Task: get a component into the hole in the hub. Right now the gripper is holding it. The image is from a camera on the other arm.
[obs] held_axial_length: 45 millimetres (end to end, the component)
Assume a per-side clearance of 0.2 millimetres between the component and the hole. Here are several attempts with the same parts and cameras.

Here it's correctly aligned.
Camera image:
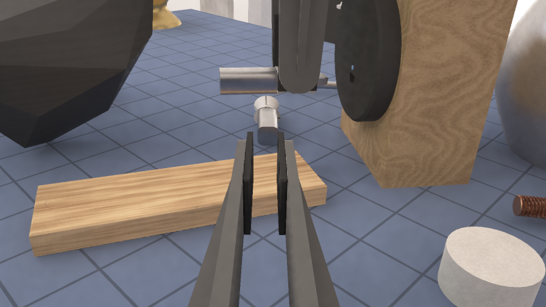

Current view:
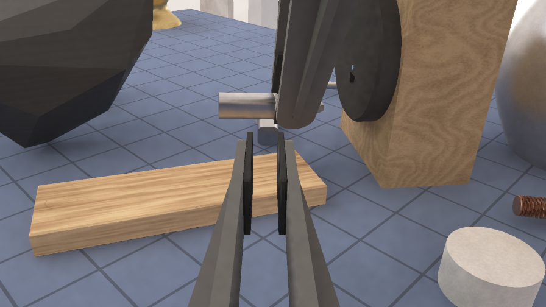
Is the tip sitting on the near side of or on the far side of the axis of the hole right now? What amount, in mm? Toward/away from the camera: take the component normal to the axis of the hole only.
far side, 4.1 mm
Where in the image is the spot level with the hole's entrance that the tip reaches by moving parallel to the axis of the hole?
[348, 106]
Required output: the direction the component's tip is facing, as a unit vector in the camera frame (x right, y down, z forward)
[0.99, 0.00, 0.16]

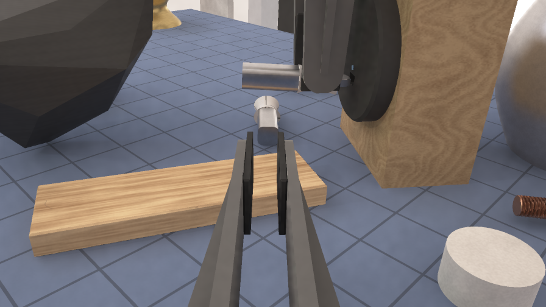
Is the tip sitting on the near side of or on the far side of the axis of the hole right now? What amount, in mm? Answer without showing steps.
near side, 2.8 mm
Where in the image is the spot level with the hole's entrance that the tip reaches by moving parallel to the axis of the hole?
[353, 81]
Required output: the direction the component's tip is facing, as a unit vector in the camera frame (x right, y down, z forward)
[1.00, 0.05, 0.05]

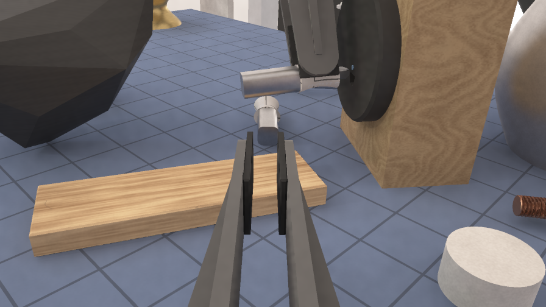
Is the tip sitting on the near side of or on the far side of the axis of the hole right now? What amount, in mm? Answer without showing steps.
near side, 2.3 mm
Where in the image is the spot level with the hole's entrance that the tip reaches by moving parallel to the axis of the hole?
[353, 72]
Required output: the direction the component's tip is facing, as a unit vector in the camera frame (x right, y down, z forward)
[0.98, -0.15, 0.15]

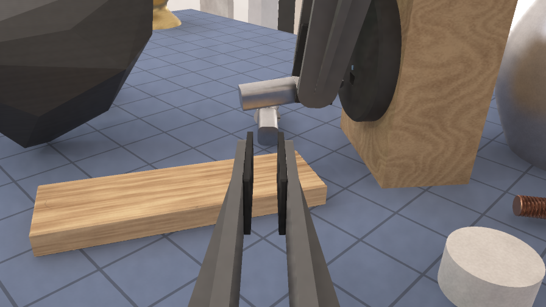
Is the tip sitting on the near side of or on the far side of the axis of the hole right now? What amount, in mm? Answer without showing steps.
far side, 4.3 mm
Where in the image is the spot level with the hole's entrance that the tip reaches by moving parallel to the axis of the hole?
[348, 82]
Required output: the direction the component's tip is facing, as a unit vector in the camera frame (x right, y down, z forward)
[0.97, -0.17, 0.16]

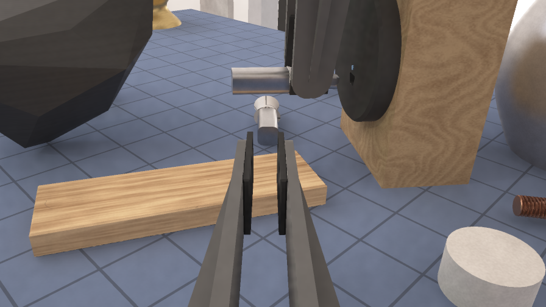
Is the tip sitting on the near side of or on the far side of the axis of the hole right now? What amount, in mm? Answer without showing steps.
near side, 0.1 mm
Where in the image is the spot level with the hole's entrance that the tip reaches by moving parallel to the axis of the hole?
[351, 79]
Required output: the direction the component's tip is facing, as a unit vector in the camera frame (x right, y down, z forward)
[0.99, -0.04, 0.14]

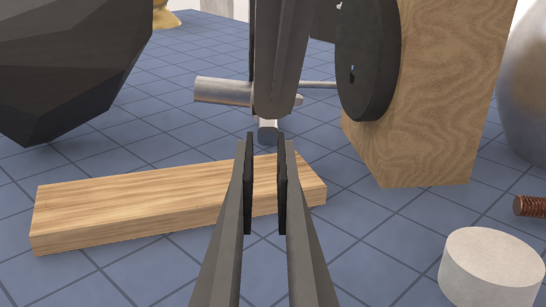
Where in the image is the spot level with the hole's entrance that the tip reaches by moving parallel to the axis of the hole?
[352, 99]
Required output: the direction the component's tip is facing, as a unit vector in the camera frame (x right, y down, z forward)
[0.99, 0.11, 0.03]

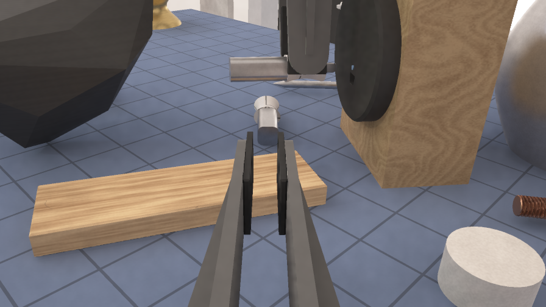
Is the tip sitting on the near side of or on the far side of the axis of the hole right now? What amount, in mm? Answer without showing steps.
far side, 1.6 mm
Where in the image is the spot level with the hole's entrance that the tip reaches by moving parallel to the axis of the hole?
[350, 67]
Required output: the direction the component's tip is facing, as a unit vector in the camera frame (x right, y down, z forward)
[0.99, -0.05, 0.16]
